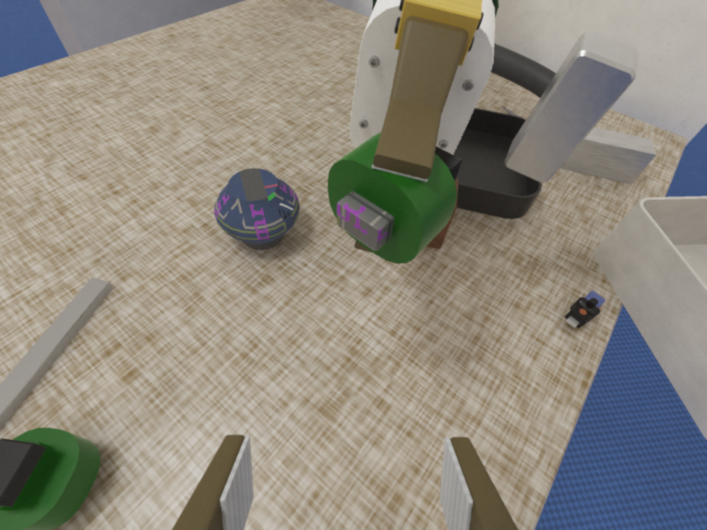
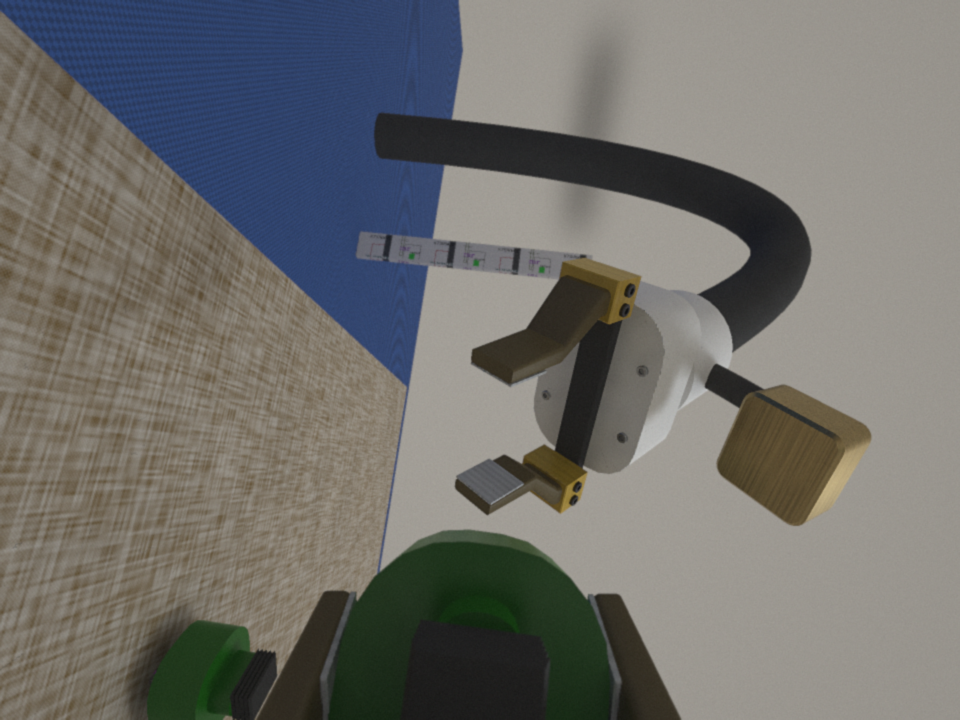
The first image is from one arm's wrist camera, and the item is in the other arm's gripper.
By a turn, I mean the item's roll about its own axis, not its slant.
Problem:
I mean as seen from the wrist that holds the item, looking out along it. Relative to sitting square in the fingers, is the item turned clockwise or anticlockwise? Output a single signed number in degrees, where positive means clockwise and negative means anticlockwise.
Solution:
7
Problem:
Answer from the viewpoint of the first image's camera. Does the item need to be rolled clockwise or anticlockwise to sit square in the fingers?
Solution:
Clockwise
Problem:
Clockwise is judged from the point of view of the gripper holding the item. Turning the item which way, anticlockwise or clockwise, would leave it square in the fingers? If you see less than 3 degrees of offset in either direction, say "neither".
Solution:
Anticlockwise
